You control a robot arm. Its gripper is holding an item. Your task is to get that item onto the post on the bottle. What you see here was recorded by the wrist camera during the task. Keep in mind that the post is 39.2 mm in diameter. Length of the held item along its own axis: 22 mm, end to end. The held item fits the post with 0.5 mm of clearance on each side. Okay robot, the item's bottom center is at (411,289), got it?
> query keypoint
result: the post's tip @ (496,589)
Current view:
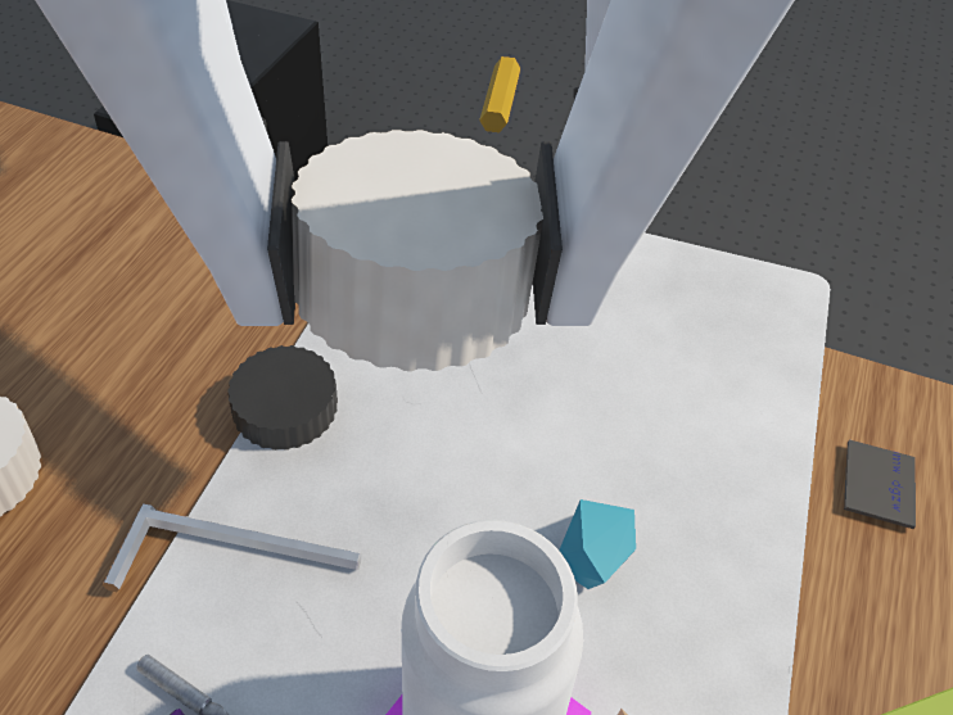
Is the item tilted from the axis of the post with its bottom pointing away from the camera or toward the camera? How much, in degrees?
Toward, 7°
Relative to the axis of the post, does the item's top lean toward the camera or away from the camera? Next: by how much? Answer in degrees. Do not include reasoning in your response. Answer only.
Away, 7°
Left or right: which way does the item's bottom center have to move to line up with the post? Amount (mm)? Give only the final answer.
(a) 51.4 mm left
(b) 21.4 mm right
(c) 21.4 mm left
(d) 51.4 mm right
b
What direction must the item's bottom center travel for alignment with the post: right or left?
Right
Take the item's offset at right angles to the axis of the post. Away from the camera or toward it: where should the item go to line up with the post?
Toward it
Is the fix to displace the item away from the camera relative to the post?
No
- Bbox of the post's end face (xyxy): [418, 521, 574, 666]
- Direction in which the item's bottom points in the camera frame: [-0.06, 0.79, 0.61]
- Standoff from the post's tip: 88.9 mm
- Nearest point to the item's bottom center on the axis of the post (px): (525,346)
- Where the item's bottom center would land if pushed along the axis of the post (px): (412,537)
